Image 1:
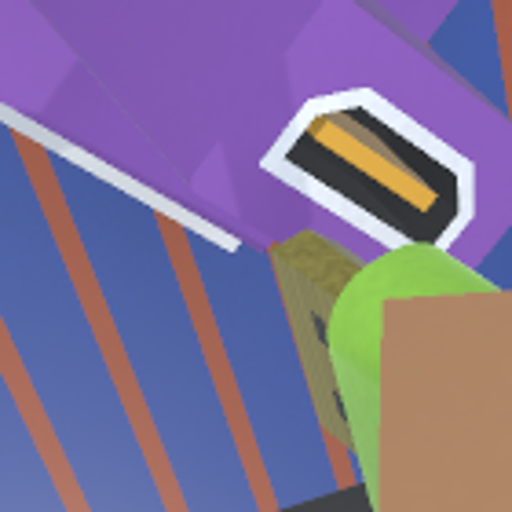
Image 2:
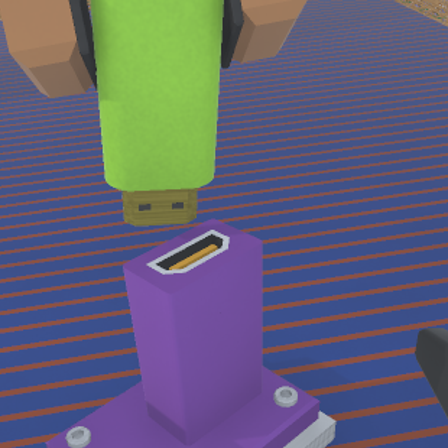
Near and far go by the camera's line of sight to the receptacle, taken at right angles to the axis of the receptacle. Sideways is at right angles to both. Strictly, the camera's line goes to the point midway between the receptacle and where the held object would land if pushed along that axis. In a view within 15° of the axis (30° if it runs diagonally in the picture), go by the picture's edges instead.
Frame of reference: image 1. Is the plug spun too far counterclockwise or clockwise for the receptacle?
Clockwise

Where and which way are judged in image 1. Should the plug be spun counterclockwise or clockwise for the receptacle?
Counterclockwise

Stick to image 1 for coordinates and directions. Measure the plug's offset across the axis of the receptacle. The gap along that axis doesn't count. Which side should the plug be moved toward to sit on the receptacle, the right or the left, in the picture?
right

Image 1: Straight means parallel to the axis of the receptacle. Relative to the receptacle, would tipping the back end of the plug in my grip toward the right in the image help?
No

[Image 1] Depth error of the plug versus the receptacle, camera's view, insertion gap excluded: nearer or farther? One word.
farther

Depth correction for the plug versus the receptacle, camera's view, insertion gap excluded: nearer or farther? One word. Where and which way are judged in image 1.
nearer
